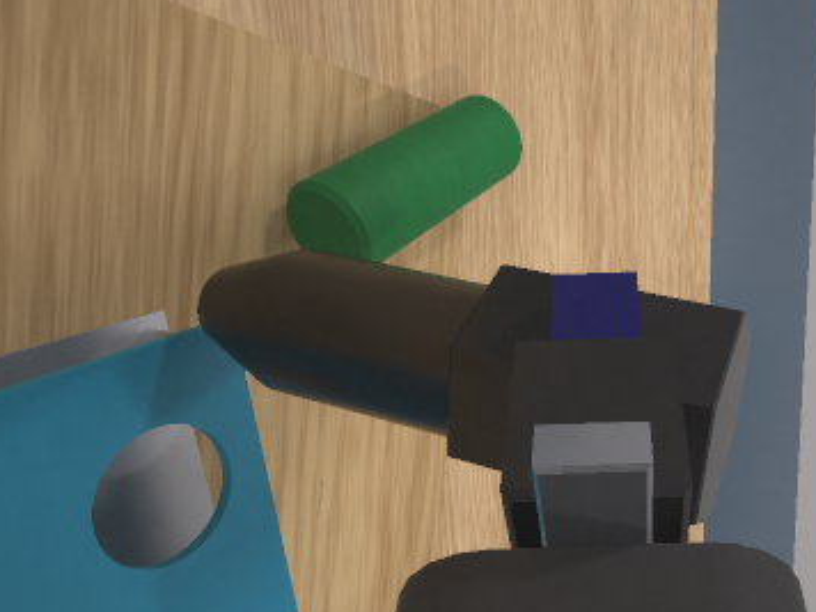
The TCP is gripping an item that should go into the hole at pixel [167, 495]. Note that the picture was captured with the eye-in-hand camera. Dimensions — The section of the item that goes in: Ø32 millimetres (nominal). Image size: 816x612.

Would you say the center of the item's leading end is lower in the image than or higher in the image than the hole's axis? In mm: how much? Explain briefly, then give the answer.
Leading end at (229, 303), hole at (167, 495)
Gap along the axis ≈ 8.6 mm
Pushed straight in, it lands at (203, 301)
Its miss has a component of 198.4 px up in the image
Scale that way ≈ 4.47 px/mm
Offset = 198.4 / 4.47 = 44.4 mm
=> 44.4 mm higher

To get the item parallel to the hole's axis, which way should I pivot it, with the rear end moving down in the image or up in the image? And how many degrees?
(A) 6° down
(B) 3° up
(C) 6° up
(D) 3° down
C

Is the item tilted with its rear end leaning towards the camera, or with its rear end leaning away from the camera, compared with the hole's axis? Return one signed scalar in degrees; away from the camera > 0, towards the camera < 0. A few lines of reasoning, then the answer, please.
Leading end at (229, 303)
50 mm back along its center line: (421, 349)
If it were straight, that would be at (404, 317)
The difference has a component of 28.0 px away from the camera
At about 3.28 px/mm, that's 28.0 / 3.28 = 8.5 mm
Its rear end leans asin(8.5 / 50) = 10° that way, so its leading end points towards the camera
=> 10
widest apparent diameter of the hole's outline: 160 px
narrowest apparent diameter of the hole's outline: 123 px
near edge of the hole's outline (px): (95, 493)
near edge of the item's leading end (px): (200, 294)
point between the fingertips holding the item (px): (600, 379)
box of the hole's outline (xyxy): [92, 423, 231, 569]
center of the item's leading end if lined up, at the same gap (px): (193, 502)
